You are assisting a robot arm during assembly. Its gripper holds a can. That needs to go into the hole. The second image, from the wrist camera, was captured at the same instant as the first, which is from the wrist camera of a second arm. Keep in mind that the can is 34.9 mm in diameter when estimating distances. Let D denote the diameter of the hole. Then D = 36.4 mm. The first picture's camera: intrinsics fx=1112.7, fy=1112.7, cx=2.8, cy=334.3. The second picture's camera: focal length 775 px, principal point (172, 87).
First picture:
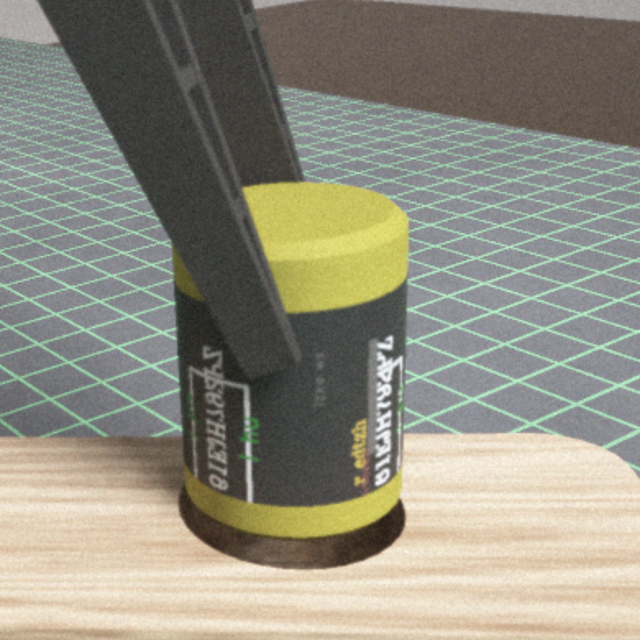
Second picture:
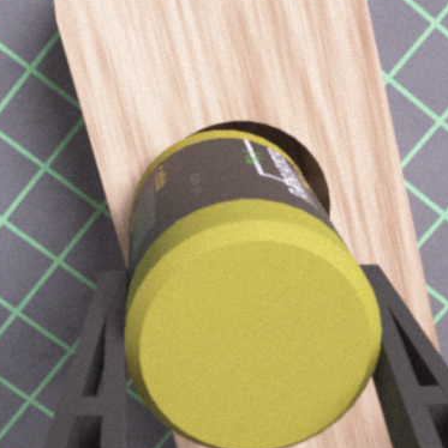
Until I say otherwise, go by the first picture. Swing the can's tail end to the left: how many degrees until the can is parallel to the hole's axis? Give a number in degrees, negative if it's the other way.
-2
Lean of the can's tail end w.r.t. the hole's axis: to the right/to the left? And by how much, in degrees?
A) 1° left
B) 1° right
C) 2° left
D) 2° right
C
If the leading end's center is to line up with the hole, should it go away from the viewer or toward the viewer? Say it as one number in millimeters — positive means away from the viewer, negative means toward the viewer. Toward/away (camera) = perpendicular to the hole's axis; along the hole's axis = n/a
-3.7
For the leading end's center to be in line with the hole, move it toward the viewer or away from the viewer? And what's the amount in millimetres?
toward, 3.7 mm
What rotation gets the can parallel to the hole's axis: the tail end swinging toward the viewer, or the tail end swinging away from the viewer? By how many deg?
0°
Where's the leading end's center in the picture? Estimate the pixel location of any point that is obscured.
(291, 490)
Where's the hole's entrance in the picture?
(289, 505)
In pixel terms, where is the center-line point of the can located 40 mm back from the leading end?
(287, 264)
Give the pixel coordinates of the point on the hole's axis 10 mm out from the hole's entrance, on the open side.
(290, 452)
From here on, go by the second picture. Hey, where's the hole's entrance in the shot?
(238, 211)
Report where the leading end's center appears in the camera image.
(220, 213)
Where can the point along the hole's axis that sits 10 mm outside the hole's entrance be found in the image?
(245, 229)
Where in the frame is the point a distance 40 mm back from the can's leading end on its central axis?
(247, 316)
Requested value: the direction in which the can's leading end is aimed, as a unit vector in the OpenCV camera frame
[-0.04, -0.21, 0.98]
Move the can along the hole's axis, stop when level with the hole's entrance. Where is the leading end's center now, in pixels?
(220, 212)
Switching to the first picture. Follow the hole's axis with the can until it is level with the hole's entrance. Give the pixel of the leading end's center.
(291, 493)
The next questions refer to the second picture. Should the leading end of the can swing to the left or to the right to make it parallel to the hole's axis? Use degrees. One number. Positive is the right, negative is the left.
-1
